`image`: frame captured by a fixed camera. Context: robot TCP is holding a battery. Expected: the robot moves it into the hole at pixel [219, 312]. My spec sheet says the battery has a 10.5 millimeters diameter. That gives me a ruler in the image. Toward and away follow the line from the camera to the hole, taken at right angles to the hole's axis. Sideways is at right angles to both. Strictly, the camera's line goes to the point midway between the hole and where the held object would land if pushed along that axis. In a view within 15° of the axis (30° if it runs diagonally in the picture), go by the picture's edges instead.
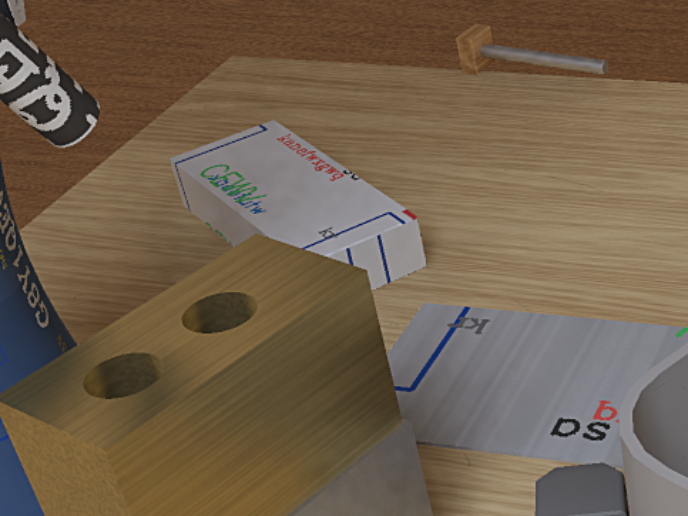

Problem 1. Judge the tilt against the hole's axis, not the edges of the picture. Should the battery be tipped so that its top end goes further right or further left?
right

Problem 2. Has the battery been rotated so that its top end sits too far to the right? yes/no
no

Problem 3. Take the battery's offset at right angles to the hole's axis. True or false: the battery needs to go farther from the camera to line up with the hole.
False

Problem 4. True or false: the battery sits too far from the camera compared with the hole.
True

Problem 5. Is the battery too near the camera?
No

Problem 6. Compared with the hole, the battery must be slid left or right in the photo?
Right

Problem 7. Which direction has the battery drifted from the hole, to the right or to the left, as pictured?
It has drifted to the left.

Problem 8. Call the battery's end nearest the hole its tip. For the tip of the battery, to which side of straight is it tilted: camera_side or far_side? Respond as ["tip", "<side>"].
["tip", "far_side"]

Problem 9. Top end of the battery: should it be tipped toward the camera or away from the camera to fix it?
away
